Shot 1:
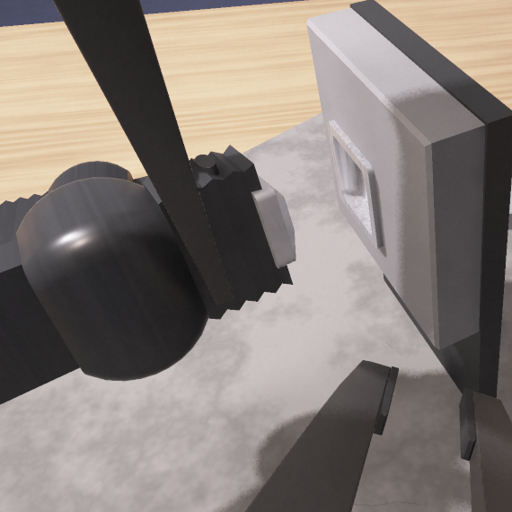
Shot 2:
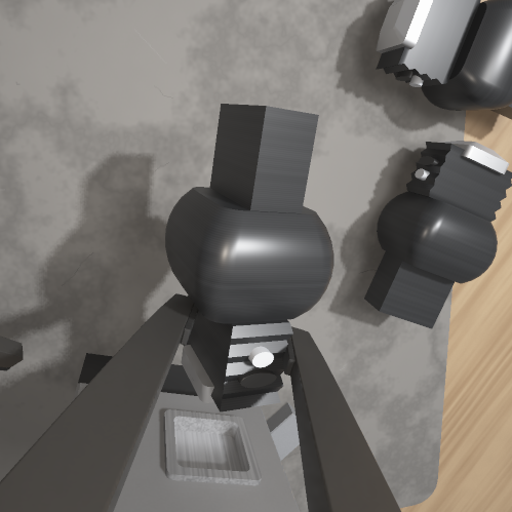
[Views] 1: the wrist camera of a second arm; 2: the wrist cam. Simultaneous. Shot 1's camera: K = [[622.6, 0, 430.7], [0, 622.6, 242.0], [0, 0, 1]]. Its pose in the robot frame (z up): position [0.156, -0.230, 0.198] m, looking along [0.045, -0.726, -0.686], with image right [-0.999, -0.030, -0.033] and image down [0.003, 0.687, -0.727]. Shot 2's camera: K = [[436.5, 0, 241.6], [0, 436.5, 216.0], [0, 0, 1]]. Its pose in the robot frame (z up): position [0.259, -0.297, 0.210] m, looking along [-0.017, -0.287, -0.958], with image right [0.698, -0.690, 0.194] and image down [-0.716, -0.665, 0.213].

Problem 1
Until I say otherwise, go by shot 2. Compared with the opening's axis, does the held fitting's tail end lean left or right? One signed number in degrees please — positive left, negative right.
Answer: +6.0

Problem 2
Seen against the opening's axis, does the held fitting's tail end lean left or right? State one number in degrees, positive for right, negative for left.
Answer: -6.0

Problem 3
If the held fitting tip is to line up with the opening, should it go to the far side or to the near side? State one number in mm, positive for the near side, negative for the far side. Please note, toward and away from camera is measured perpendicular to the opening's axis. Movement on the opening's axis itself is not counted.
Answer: -2.4

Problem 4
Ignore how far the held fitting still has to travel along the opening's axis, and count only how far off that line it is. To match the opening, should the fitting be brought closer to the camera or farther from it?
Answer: Farther

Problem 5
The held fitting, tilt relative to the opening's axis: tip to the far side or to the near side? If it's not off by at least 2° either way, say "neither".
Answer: far side

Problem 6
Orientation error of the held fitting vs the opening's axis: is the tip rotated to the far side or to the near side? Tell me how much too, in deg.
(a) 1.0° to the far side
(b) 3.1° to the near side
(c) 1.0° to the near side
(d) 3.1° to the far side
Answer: d

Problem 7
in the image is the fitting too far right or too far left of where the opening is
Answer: too far left

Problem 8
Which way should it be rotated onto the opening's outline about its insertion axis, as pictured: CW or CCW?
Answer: CW

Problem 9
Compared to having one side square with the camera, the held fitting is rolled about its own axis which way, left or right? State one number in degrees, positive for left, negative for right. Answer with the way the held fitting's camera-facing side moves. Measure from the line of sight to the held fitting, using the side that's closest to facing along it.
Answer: -26.5

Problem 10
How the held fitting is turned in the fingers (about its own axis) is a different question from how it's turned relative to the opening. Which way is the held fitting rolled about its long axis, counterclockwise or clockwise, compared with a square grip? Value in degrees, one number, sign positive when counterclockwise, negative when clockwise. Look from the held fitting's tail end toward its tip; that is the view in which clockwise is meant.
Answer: +26.6
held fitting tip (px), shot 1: (281, 207)
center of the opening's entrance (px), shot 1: (352, 185)
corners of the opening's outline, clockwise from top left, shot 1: (331, 133), (364, 174), (372, 237), (342, 195)
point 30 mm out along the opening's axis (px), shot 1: (262, 217)
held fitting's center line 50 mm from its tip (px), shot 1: (113, 277)
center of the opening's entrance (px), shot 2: (210, 442)
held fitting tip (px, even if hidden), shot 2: (223, 385)
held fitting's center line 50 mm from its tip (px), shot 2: (244, 247)
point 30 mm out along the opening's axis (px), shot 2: (230, 367)
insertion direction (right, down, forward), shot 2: [-0.25, 0.95, 0.16]
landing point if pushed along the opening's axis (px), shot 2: (207, 445)
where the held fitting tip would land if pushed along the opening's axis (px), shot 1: (353, 182)
